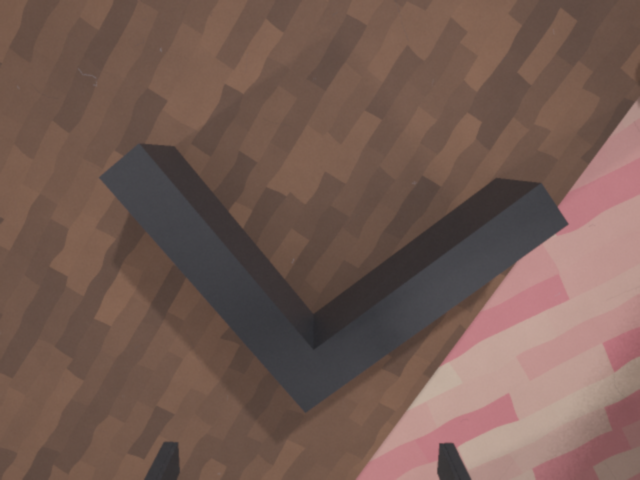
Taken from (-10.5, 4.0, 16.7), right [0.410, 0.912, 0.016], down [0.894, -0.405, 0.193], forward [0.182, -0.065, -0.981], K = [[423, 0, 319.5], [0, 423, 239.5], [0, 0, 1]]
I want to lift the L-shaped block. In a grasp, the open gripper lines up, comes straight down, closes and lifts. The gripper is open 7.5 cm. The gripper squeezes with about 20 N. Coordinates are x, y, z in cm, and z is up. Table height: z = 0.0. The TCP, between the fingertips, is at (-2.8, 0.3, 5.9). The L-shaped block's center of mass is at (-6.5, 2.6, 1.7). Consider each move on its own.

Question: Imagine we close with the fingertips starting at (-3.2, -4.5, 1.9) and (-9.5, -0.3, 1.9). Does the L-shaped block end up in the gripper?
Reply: No.

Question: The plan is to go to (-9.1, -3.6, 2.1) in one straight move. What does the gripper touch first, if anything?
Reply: The L-shaped block

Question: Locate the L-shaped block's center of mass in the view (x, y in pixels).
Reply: (325, 274)

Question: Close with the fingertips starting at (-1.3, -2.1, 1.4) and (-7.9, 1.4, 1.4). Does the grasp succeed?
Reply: Yes

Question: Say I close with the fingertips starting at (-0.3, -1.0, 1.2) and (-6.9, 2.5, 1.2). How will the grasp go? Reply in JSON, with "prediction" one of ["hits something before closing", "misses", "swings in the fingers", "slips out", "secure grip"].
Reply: {"prediction": "secure grip"}

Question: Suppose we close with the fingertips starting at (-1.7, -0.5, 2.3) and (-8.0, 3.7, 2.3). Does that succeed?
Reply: Yes

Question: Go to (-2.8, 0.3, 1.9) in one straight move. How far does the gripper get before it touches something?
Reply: All the way

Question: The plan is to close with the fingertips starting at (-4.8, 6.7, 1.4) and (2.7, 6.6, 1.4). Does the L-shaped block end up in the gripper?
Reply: No

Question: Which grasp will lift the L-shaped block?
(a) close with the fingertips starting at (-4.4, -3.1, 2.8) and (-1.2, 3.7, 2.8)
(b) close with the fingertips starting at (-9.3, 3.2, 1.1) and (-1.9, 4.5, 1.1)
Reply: (b)

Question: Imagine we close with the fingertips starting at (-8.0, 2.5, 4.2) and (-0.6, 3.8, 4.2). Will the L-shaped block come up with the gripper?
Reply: No.

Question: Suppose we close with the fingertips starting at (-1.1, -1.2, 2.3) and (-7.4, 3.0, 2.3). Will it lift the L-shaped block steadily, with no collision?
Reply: Yes

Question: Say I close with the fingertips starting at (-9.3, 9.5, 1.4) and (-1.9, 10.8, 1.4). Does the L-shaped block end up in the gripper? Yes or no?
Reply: Yes
